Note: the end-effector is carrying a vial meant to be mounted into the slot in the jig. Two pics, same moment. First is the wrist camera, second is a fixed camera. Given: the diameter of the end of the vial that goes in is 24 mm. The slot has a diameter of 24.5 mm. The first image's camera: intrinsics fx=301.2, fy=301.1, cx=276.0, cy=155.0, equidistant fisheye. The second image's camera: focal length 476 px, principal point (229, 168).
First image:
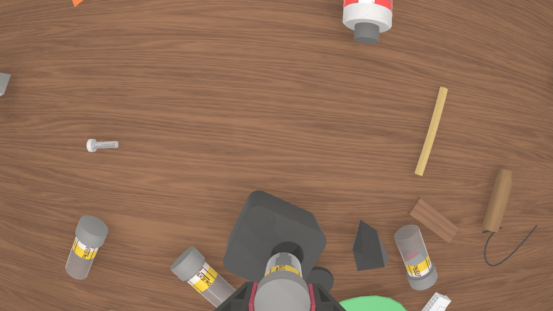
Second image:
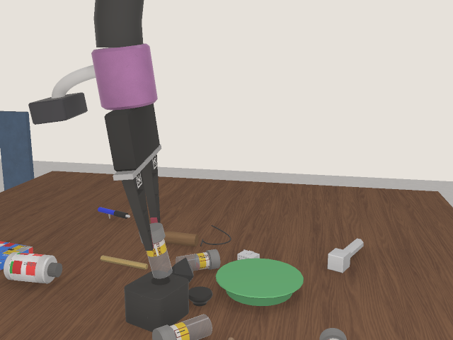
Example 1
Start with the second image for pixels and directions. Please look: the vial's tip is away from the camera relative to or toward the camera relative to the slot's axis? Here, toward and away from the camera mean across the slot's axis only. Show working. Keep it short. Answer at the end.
The second image: leading end at (163, 274), slot at (160, 280)
The first image: leading end at (283, 268), slot at (287, 256)
Let g be the gap along the axis, d the offset away from the second image's camera, and s the offset to the right in the second image
s ≈ 3.1 mm
In the second image it looks 7.6 mm out along the axis: 0.9 g + 0.44 d = 7.6
In the first image it looks -3.9 mm across the axis (right is positive): 1.0 d + 0.07 s = -3.9
Solving: g = 10.5 mm, d = -4.1 mm
Answer: Toward

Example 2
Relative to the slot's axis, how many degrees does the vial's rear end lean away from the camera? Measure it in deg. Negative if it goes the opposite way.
-2

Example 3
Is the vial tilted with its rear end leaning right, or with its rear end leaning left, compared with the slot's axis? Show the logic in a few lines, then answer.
Leading end at (163, 274)
50 mm back along its center line: (153, 237)
If it were straight, that would be at (162, 235)
The difference has a component of 9.1 px left
At about 0.85 px/mm, that's 9.1 / 0.85 = 10.7 mm
Its rear end leans asin(10.7 / 50) = 12° that way, so its leading end points right
Answer: Left
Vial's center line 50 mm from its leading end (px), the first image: (282, 295)
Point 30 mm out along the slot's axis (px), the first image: (291, 277)
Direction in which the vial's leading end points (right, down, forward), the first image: [0.04, 0.06, 1.00]
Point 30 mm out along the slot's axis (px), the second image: (160, 257)
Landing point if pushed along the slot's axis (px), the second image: (163, 281)
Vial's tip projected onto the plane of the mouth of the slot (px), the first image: (282, 261)

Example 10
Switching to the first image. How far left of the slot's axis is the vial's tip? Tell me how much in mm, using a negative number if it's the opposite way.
+3.8

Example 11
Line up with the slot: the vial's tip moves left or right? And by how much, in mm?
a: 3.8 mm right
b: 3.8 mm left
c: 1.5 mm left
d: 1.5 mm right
a

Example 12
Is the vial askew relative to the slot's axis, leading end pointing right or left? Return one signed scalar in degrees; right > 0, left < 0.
+3

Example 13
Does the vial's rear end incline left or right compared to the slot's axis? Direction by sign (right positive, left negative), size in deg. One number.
-3
